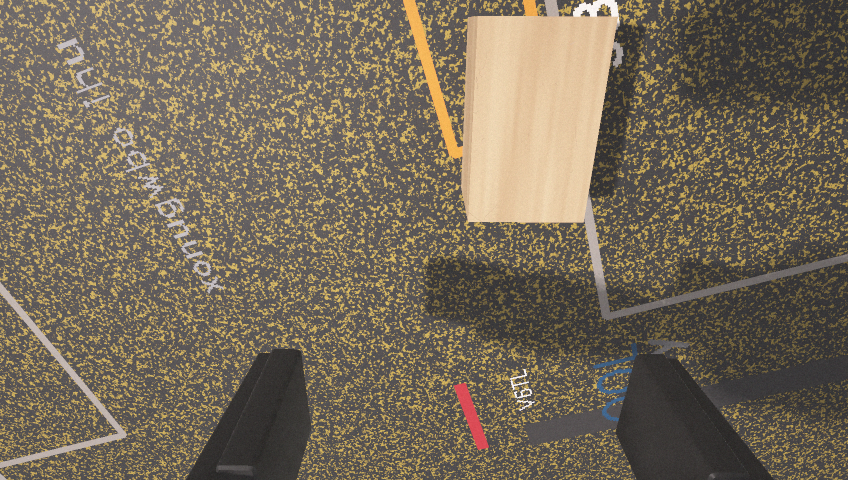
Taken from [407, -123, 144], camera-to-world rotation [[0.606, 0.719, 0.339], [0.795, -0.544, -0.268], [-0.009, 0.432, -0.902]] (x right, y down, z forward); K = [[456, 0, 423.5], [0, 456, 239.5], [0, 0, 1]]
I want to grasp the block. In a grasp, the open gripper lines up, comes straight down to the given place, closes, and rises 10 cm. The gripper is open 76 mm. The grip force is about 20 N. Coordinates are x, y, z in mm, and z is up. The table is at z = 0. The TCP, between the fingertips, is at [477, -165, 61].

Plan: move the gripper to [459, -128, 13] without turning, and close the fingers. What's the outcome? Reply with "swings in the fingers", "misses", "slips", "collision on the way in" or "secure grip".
secure grip
